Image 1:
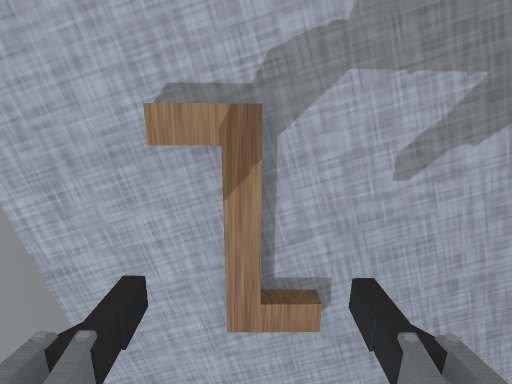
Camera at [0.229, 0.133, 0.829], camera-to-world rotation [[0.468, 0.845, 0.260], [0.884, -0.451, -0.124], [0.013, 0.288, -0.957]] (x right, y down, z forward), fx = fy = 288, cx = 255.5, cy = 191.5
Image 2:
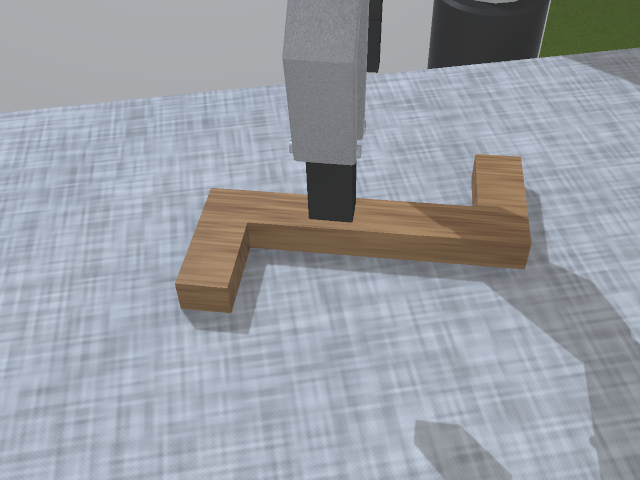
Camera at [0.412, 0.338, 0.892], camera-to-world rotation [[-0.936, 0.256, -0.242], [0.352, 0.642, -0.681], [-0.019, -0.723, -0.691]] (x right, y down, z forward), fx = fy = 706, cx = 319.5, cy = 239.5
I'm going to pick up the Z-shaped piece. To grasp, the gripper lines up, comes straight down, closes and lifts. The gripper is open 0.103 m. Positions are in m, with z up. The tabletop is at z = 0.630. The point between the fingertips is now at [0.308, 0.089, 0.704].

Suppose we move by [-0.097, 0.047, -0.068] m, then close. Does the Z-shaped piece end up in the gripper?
No.

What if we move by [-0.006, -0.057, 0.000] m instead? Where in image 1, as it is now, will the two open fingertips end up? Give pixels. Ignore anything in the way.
[49, 327] and [246, 329]

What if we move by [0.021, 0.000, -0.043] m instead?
[188, 275] and [341, 276]

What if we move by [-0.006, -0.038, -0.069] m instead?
[131, 248] and [269, 250]

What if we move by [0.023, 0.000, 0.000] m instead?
[172, 324] and [366, 325]

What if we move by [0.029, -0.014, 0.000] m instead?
[155, 343] and [346, 344]

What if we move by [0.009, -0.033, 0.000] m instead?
[103, 329] and [298, 330]
